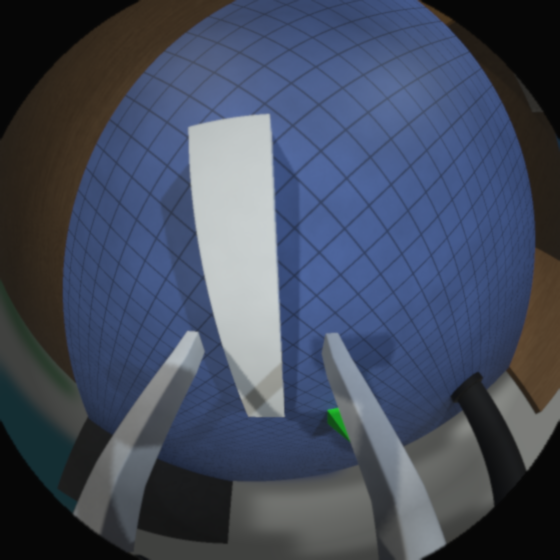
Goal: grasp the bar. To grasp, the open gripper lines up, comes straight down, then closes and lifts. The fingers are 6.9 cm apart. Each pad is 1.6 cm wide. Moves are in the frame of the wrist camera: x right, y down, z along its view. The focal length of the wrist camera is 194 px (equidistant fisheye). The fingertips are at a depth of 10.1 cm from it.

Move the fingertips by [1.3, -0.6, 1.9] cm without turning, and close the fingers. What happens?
A finger hits the bar on the way in.

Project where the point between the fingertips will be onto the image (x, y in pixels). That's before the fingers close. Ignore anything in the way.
[283, 326]

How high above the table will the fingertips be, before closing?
2.0 cm

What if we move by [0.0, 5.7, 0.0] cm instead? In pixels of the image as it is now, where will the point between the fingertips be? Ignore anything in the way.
[263, 423]

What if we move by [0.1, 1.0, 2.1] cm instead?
[265, 349]

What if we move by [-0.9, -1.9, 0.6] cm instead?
[244, 310]

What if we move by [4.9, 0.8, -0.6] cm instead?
[350, 359]

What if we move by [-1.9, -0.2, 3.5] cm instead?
[238, 327]

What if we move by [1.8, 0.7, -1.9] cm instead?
[295, 373]

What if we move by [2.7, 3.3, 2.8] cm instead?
[302, 374]
